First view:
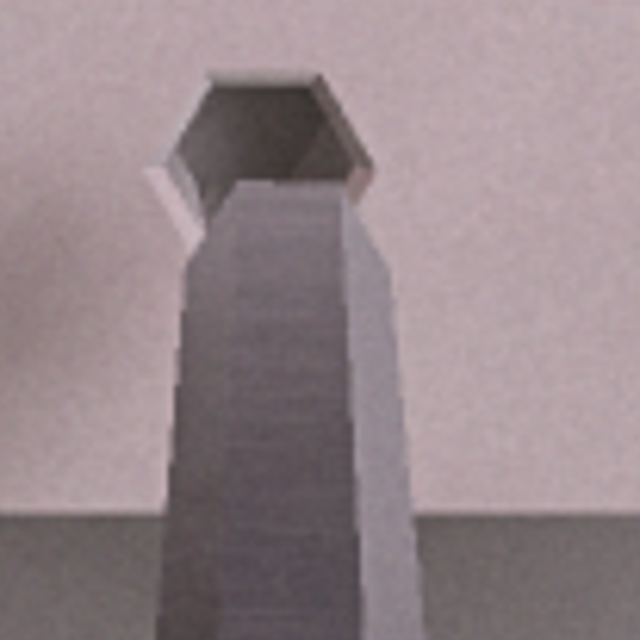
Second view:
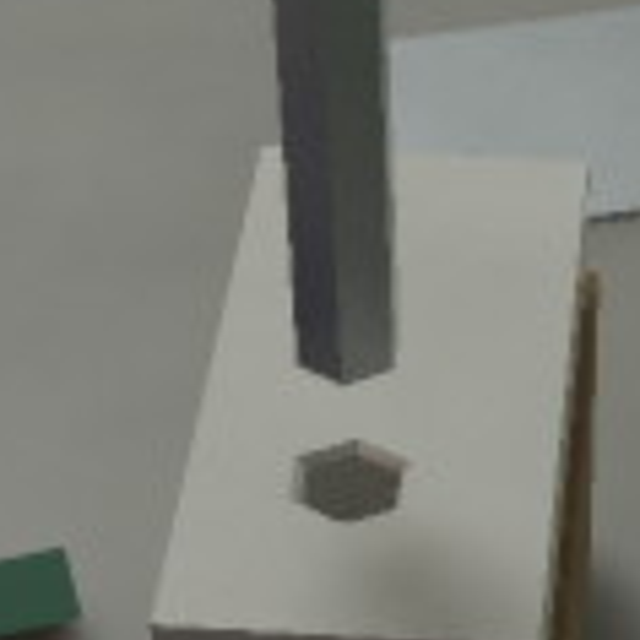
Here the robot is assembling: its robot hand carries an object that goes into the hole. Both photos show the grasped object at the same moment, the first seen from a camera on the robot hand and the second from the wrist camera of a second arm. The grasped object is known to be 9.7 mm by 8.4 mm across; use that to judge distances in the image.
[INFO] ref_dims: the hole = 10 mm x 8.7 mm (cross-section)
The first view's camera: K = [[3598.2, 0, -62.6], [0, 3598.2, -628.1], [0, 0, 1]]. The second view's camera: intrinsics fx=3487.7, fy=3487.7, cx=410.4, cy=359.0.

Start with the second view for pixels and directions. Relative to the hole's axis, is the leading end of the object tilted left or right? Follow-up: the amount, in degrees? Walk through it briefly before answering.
Leading end at x=348, y=353
30 mm back along its center line: x=334, y=80
If it were straight, that would be at x=342, y=60
The difference has a component of 8.1 px left
At about 12.37 px/mm, that's 8.1 / 12.37 = 0.7 mm
Its back end leans asin(0.7 / 30) = 1° that way, so its leading end points right
So: right, 1°

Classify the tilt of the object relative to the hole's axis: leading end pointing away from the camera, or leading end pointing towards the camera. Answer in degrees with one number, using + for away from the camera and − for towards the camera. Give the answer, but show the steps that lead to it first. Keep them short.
Leading end at x=348, y=353
30 mm back along its center line: x=334, y=80
If it were straight, that would be at x=342, y=60
The difference has a component of 18.7 px towards the camera
At about 6.72 px/mm, that's 18.7 / 6.72 = 2.8 mm
Its back end leans asin(2.8 / 30) = 5° that way, so its leading end points away from the camera
So: 5

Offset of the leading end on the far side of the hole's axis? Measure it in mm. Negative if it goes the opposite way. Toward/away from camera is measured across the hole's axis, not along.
0.0
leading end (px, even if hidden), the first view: x=287, y=264
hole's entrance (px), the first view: x=260, y=171
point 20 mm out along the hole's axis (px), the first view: x=299, y=304
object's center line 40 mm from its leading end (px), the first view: x=289, y=614
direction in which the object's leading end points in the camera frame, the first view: [0.09, -0.08, 0.99]
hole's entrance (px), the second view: x=350, y=481
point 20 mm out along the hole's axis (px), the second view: x=346, y=300
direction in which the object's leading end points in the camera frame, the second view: [0.03, 0.73, 0.68]
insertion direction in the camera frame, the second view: [0.01, 0.79, 0.61]
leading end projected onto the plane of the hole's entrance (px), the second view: x=351, y=481
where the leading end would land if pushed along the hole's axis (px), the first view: x=260, y=172
